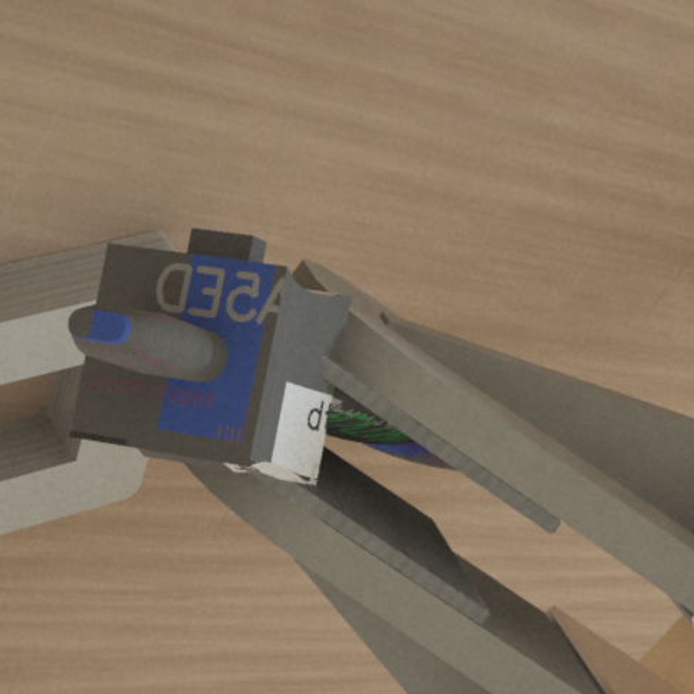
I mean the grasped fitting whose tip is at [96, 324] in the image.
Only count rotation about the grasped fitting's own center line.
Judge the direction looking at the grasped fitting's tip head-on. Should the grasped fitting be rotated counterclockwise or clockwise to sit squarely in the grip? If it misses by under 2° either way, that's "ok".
Clockwise
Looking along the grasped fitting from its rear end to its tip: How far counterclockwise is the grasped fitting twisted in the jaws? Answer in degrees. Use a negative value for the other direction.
-29.0
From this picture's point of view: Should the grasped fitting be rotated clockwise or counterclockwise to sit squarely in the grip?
Clockwise
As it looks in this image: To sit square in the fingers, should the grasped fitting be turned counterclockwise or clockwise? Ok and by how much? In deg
Clockwise, 29.0°
